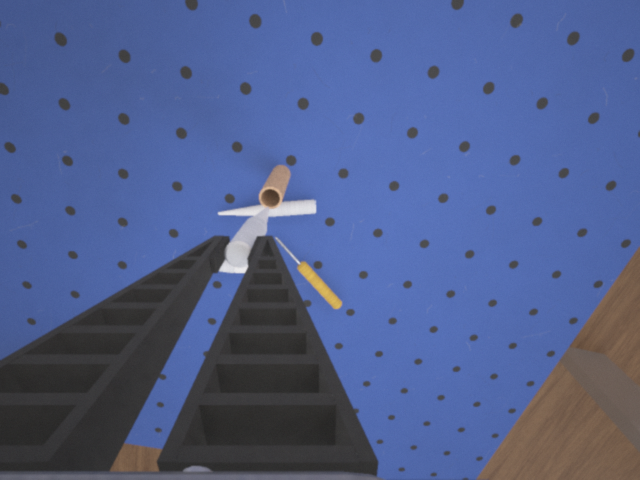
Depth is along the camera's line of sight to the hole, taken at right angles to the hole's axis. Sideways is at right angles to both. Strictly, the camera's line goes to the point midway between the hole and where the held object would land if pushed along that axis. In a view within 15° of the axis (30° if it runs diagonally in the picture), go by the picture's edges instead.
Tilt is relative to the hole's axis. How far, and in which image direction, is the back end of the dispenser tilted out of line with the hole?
2° to the left

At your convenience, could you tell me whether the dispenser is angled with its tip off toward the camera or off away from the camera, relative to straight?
Away

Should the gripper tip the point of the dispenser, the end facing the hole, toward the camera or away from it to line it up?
Toward the camera

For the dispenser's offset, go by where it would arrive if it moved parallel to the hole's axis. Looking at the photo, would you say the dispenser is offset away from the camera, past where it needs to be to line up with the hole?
Yes

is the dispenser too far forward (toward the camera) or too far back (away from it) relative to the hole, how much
too far back, 4.9 mm

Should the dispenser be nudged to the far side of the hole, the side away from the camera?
No
